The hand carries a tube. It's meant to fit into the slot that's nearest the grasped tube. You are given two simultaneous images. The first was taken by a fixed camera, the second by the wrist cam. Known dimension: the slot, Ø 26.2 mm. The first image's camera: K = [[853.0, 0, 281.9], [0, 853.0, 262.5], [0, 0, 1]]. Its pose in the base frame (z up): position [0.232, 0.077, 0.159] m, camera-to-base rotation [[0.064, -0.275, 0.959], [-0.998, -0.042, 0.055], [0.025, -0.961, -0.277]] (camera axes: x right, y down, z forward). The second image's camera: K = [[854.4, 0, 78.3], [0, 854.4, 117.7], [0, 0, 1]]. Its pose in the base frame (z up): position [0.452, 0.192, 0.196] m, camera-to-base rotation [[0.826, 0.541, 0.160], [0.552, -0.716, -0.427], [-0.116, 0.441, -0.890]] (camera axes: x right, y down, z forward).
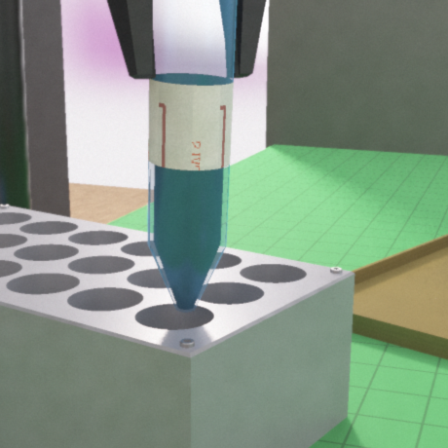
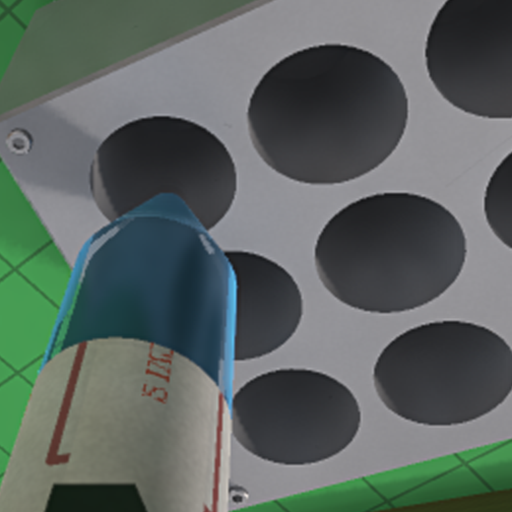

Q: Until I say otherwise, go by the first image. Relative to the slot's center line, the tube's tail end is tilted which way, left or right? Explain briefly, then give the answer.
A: Tip at [185, 308]
50 mm back along its center line: [189, 161]
If it were straight, that would be at [184, 159]
The difference has a component of 4.8 px right
At about 3.19 px/mm, that's 4.8 / 3.19 = 1.5 mm
Its tail end leans asin(1.5 / 50) = 2° that way, so its tip points left
Final answer: Right

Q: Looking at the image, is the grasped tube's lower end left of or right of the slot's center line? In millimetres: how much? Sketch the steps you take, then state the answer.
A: Tip at [185, 308], slot at [174, 316]
Gap along the axis ≈ 1.5 mm
Pushed straight in, it lands at [185, 312]
Its miss has a component of 10.8 px right
Scale that way ≈ 3.03 px/mm
Offset = 10.8 / 3.03 = 3.6 mm
Final answer: Right, 3.6 mm

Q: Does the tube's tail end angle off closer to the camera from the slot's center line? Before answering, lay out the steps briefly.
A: If it were straight, the tube would be seen about 71° from end-on
It's seen about 67° from end-on
Its tail end leans 71 - 67 = 4° closer to the camera, so its tip points farther from the camera
Final answer: Yes

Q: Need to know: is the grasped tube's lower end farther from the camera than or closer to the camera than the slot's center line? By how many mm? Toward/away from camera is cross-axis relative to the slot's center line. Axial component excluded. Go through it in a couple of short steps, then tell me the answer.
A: The first image: tip at [185, 308], slot at [174, 316]
The second image: tip at [168, 207], slot at [162, 181]
Let g be the gap along the axis, d the offset away from the first image's camera, and s the offset to the right in the first image
s ≈ 3.5 mm
In the first image it looks 2.4 mm out along the axis: 0.94 g + 0.34 d = 2.4
In the second image it looks 1.3 mm across the axis (right is positive): 0.92 d - 0.39 s = 1.3
Solving: g = 1.5 mm, d = 2.9 mm
Final answer: Farther, 2.9 mm
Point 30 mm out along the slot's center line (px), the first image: [173, 227]
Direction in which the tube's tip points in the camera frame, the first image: [-0.06, 0.94, 0.34]
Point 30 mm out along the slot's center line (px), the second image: [156, 285]
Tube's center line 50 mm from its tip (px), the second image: [129, 414]
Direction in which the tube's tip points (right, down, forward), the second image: [0.19, -0.44, 0.88]
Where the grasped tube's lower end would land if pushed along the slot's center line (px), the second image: [168, 203]
